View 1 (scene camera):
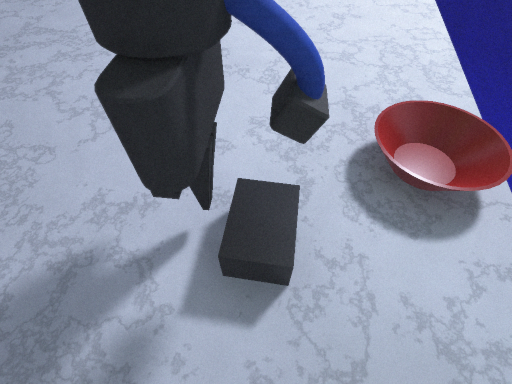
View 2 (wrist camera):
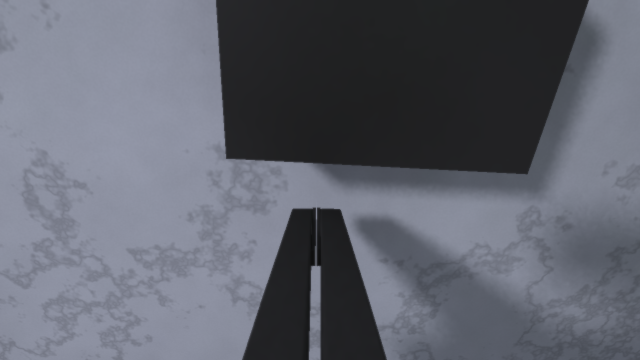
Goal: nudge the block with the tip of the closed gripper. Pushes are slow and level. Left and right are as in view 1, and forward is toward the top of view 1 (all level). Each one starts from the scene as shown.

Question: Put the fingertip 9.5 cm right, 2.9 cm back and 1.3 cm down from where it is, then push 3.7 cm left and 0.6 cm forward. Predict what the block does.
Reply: It slides along with almost no turn.

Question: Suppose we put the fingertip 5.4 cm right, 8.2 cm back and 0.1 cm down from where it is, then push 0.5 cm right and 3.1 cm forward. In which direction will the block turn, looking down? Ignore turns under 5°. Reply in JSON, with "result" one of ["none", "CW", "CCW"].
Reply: {"result": "CCW"}

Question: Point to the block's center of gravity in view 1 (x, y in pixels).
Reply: (262, 229)

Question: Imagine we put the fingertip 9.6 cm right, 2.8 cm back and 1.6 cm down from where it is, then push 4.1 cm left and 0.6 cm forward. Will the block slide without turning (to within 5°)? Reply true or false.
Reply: true

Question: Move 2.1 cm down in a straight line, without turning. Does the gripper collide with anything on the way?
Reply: No.

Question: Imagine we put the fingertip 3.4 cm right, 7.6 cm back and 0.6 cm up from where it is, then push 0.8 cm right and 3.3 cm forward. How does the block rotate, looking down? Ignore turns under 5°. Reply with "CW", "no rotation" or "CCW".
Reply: no rotation

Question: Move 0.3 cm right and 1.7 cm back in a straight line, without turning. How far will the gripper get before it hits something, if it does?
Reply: All the way

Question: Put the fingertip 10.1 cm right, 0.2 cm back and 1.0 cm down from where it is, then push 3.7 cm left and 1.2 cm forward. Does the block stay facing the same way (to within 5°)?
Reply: No.

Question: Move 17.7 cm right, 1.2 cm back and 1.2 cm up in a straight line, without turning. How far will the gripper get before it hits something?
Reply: About 1.9 cm

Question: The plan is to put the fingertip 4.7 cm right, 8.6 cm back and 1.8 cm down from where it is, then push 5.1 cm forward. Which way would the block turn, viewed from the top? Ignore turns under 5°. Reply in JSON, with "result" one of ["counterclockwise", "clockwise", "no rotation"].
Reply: {"result": "no rotation"}

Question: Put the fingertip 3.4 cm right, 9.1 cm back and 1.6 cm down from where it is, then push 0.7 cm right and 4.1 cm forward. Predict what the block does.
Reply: It slides along with almost no turn.

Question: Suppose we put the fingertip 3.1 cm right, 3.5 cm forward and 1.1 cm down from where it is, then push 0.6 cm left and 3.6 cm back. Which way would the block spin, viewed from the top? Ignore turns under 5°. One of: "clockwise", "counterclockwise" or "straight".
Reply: counterclockwise

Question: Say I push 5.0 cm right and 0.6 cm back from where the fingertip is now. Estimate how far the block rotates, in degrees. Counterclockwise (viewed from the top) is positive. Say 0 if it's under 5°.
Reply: -23

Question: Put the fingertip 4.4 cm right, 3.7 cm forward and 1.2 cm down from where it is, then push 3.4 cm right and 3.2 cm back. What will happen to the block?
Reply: It slides, and turns clockwise by about 20° (seen from above).

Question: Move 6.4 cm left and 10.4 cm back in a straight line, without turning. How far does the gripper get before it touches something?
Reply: All the way

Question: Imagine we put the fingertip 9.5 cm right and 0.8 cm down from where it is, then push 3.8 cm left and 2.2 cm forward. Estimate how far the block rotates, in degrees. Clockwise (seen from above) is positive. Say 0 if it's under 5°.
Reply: -30
